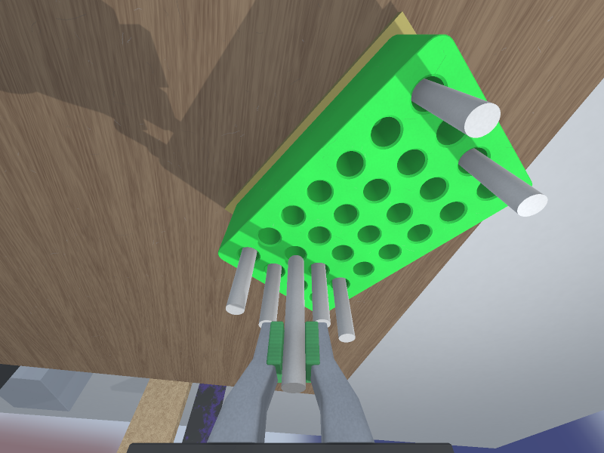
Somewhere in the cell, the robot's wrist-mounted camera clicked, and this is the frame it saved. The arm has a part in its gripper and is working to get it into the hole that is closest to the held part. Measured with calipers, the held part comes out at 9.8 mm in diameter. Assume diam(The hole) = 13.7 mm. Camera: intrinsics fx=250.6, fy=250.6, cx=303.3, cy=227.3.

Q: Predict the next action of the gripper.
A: It's lined up and straight, so push it straight in.
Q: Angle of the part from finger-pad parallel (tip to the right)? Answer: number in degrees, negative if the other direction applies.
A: -1
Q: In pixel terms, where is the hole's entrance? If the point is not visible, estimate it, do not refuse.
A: (295, 254)
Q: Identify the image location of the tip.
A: (296, 260)
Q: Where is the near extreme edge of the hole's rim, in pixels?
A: (295, 247)
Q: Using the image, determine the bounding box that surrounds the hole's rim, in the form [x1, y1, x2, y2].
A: [284, 247, 305, 262]
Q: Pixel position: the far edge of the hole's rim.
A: (294, 262)
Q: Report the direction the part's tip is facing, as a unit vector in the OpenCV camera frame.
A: [-0.01, -0.59, 0.81]
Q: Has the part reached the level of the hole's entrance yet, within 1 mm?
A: no
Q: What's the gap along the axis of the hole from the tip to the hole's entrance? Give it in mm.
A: 5 mm
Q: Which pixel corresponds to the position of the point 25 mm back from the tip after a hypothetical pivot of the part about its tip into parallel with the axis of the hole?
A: (294, 292)
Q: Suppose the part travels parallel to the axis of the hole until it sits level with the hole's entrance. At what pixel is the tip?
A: (296, 254)
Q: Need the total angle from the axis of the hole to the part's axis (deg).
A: 2
